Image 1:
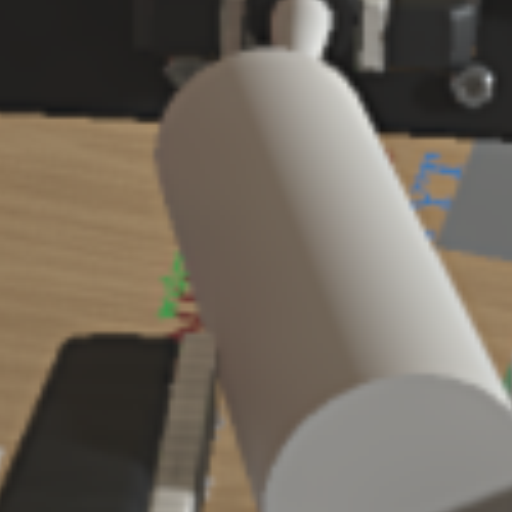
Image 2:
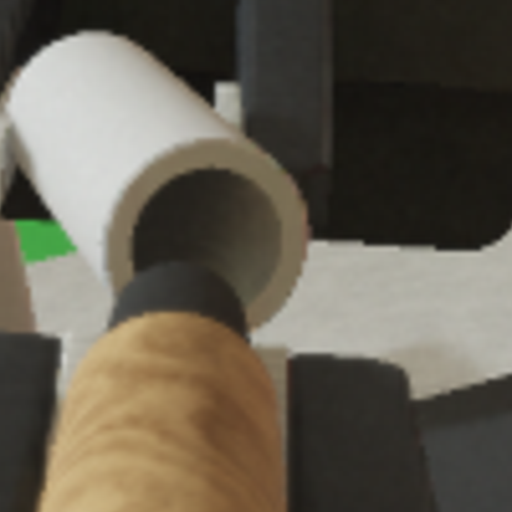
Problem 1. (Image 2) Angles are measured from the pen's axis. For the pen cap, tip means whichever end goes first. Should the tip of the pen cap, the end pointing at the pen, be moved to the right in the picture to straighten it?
No

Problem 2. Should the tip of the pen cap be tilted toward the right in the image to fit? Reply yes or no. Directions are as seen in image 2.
no

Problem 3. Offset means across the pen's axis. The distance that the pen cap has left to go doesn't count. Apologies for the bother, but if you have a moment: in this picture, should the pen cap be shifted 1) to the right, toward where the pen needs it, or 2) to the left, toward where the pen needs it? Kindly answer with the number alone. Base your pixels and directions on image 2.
2

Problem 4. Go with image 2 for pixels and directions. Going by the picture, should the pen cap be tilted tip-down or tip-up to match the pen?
tip-up

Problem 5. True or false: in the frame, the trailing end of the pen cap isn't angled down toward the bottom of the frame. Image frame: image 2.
True
